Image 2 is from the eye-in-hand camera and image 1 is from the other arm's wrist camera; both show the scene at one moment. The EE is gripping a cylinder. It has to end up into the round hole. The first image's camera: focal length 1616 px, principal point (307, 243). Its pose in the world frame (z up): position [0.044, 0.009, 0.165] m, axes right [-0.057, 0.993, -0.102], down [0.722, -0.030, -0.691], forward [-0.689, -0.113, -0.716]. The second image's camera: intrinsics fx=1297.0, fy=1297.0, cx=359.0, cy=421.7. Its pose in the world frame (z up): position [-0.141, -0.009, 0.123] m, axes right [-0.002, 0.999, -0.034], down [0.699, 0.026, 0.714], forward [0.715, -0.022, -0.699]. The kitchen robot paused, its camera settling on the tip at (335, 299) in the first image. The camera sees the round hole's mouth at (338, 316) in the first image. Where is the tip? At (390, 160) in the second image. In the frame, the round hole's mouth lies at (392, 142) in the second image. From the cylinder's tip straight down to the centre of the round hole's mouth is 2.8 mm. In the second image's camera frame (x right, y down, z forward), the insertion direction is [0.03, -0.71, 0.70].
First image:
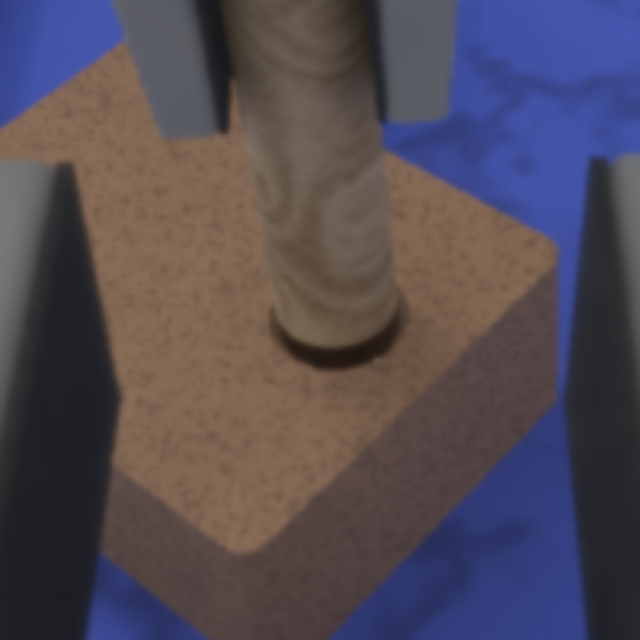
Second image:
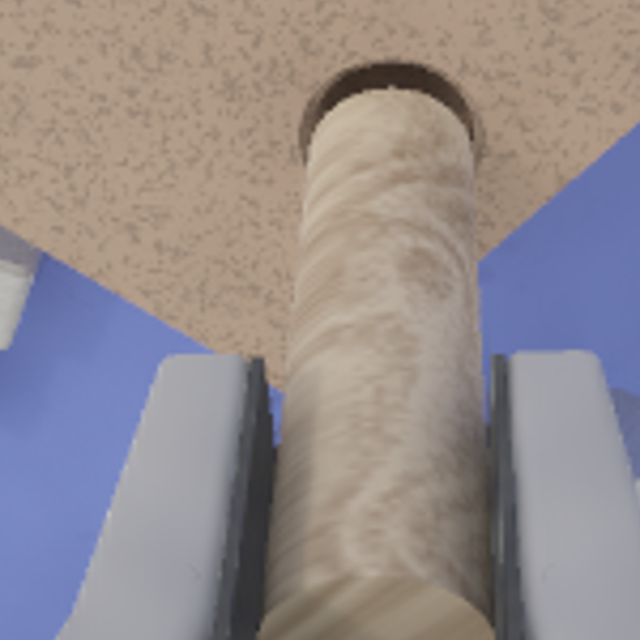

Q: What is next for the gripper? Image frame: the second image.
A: It's lined up and straight, so push it straight in.
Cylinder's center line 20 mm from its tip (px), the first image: (318, 172)
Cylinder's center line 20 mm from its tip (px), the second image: (386, 314)
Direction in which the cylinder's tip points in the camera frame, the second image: [0.03, -0.71, 0.70]
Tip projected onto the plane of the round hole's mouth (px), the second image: (391, 142)
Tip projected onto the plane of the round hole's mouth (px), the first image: (337, 316)
